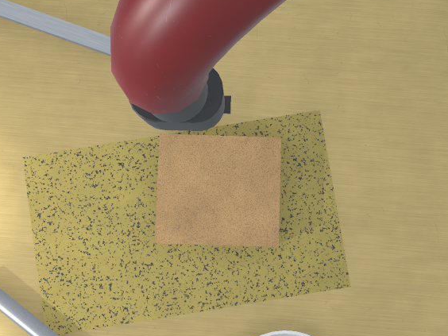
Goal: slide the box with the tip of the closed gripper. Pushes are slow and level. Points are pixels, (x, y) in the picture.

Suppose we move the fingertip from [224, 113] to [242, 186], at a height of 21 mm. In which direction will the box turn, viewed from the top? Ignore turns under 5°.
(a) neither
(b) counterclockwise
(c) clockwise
c
